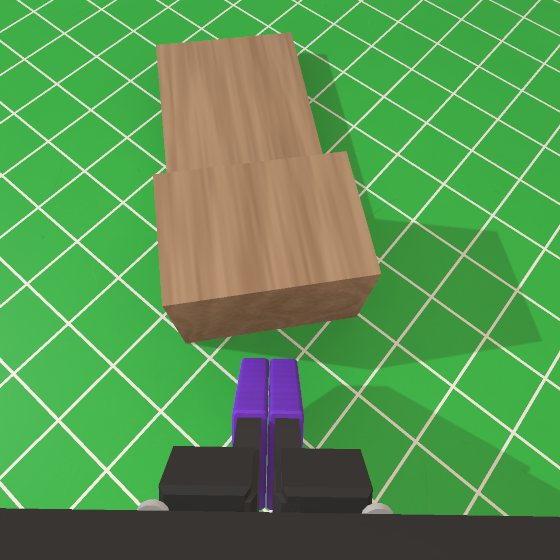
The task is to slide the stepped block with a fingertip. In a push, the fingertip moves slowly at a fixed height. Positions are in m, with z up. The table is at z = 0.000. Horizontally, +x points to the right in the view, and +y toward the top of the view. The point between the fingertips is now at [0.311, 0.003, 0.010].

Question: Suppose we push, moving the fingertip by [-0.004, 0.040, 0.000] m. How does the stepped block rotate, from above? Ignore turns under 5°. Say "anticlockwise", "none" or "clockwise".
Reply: none

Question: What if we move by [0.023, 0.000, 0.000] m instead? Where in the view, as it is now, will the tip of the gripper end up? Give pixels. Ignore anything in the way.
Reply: [347, 399]

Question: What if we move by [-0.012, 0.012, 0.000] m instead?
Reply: [227, 358]
